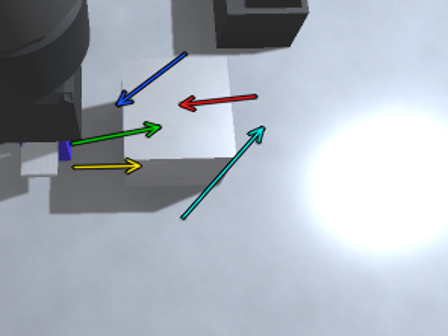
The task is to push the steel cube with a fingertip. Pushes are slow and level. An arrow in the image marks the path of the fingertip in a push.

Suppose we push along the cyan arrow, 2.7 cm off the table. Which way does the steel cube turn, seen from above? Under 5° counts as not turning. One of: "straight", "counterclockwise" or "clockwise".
counterclockwise
